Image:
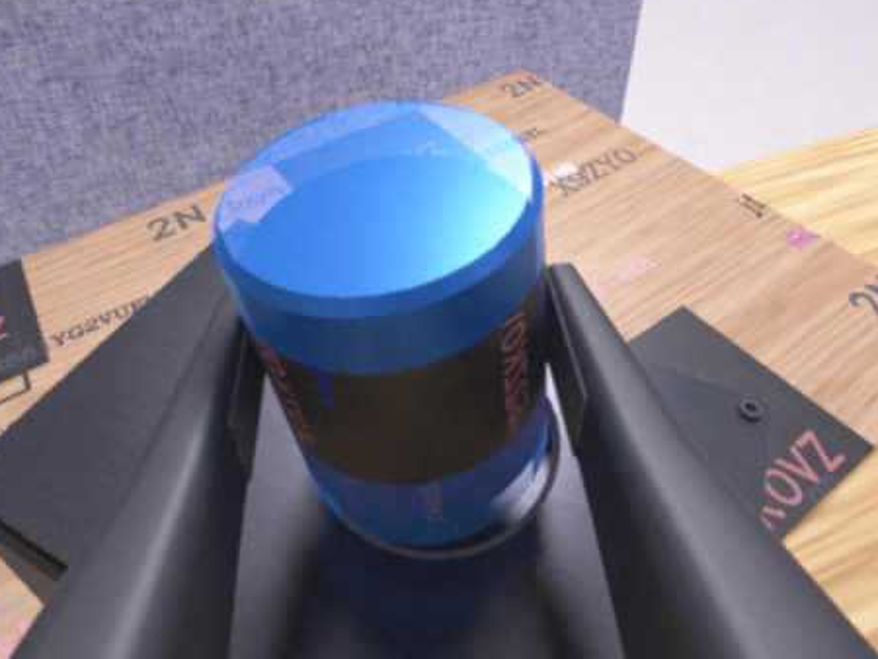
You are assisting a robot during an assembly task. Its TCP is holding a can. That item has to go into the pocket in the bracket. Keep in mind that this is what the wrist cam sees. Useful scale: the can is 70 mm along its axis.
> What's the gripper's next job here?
Tilt the can's tail end 5° right, pivoting on its lower end. Move the can 2.1 mm right and 6.8 mm away from the camera. Then slide it straight in.

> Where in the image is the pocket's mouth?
x=434, y=428

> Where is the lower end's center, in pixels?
x=425, y=425

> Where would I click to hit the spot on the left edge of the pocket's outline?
x=319, y=432

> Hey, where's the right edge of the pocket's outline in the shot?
x=550, y=425

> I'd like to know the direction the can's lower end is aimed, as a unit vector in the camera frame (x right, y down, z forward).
[0.13, 0.78, 0.61]

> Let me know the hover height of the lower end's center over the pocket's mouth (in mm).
12.4

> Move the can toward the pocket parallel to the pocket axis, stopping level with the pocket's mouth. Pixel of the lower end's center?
x=427, y=454
